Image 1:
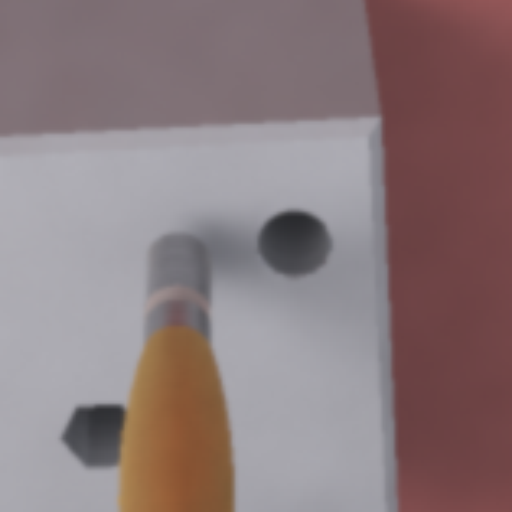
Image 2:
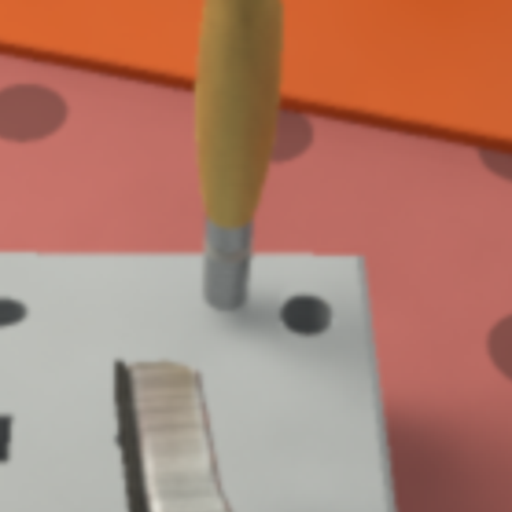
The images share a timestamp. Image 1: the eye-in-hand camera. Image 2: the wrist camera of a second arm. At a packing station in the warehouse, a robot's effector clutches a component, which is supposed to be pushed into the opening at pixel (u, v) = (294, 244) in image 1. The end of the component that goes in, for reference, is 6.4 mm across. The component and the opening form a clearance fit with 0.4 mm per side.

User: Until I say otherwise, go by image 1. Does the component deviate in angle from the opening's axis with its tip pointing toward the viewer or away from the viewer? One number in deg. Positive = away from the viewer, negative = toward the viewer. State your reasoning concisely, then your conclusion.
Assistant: If it were straight, the component would be seen about 29° from end-on
It's seen about 30° from end-on
Its back end leans 30 - 29 = 1° away from the viewer, so its tip points toward the viewer
Answer: -1

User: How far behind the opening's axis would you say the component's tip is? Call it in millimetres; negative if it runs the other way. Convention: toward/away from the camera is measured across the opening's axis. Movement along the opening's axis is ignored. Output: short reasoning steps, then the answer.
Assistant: Image 1: tip at (178, 260), opening at (294, 244)
Image 2: tip at (225, 293), opening at (306, 314)
Let g be the gap along the axis, d the offset away from image 1's camera, and s the offset to the right in image 1
s ≈ -11.4 mm
In image 1 it looks 0.9 mm out along the axis: 0.48 g + 0.88 d + 0.05 s = 0.9
In image 2 it looks 1.3 mm out along the axis: 0.64 g - 0.76 d + 0.08 s = 1.3
Solving: g = 3.3 mm, d = -0.1 mm
Answer: -0.1
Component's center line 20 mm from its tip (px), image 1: (177, 374)
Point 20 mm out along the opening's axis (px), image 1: (302, 351)
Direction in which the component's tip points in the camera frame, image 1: [-0.10, -0.68, 0.73]
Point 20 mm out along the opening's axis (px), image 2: (320, 214)
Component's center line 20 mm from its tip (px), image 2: (231, 193)
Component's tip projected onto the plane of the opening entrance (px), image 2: (224, 309)
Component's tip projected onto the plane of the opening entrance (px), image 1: (178, 243)
